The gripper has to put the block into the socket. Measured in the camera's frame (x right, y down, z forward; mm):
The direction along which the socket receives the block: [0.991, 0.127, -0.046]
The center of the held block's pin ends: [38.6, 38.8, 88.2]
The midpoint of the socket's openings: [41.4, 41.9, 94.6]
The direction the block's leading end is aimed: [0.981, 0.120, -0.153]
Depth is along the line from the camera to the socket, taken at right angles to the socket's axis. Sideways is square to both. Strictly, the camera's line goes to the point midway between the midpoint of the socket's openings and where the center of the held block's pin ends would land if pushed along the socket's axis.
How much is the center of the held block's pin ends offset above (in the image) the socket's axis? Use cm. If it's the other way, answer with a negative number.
0.02
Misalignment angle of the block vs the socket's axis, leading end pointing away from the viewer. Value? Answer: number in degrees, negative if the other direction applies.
-5.9
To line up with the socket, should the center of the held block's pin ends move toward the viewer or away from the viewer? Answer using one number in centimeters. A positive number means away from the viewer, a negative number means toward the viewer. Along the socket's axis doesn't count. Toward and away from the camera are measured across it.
0.71
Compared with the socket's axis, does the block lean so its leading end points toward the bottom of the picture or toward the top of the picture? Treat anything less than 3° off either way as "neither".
neither
